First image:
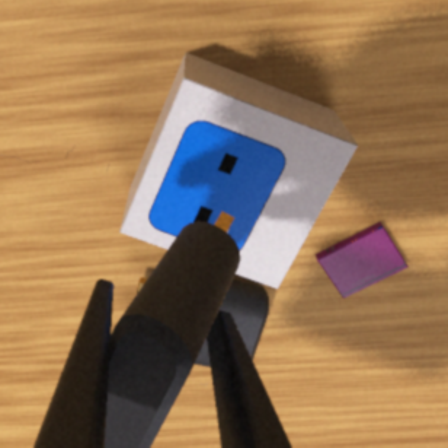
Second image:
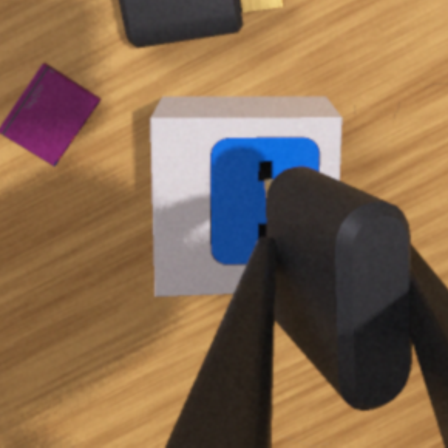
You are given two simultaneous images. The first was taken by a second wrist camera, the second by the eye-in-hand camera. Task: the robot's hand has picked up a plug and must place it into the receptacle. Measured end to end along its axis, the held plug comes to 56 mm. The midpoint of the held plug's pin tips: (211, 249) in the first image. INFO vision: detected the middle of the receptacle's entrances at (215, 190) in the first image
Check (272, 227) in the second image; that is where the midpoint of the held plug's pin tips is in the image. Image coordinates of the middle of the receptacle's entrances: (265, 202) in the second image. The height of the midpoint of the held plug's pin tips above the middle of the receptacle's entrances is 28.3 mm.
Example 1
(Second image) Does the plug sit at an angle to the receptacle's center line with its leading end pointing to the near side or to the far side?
far side
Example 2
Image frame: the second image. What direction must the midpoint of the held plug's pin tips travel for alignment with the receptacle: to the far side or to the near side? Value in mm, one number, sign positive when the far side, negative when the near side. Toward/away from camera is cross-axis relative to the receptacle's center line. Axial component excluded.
4
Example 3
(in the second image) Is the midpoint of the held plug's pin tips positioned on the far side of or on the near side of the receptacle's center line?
near side
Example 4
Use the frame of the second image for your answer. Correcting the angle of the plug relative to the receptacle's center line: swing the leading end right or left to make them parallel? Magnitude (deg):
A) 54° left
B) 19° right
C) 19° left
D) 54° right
B
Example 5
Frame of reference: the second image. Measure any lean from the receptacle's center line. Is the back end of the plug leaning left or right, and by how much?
Right, 19°
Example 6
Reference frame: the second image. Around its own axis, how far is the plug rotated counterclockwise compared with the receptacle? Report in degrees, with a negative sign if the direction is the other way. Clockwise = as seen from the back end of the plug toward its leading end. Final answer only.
1
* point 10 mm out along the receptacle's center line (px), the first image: (216, 205)
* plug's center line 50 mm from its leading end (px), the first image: (139, 377)
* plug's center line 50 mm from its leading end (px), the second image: (366, 299)
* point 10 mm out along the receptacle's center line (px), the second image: (266, 214)
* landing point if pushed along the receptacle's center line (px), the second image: (266, 189)
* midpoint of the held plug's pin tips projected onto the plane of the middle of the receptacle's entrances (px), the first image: (209, 200)
